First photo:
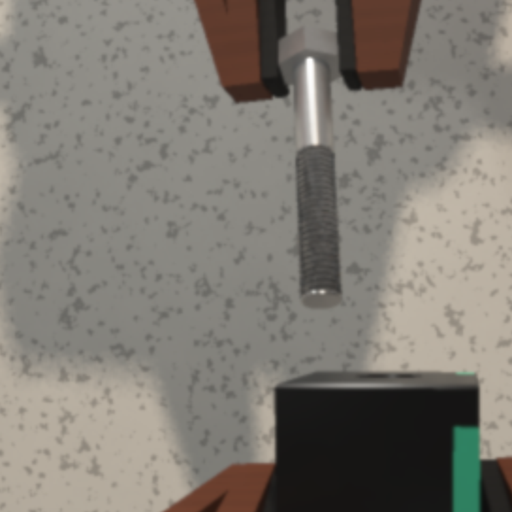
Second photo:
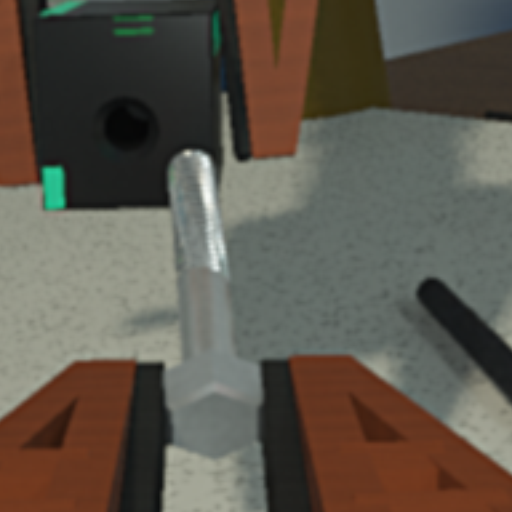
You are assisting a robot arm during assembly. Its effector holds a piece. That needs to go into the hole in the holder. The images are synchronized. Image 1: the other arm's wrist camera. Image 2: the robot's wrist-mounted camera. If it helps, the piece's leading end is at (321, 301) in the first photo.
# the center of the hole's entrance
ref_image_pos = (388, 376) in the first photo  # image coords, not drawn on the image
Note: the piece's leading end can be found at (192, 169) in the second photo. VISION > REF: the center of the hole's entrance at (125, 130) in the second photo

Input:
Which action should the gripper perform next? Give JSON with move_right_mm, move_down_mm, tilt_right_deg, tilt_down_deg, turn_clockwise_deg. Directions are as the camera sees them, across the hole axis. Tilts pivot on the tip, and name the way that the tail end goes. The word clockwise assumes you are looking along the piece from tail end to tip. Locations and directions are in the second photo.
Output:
{"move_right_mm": -6.3, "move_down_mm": -2.1, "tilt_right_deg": -6, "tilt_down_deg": -21, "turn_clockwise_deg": 0}
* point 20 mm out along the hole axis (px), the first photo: (386, 148)
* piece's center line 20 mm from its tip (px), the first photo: (313, 120)
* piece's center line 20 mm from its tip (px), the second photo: (206, 324)
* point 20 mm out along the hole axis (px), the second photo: (95, 177)
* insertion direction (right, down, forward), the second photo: [0.10, -0.27, 0.96]
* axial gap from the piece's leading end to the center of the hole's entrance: 0.66 cm
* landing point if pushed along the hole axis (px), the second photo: (196, 154)
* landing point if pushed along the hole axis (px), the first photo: (322, 374)
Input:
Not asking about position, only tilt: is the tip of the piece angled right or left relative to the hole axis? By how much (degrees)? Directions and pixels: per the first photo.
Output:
3 deg right
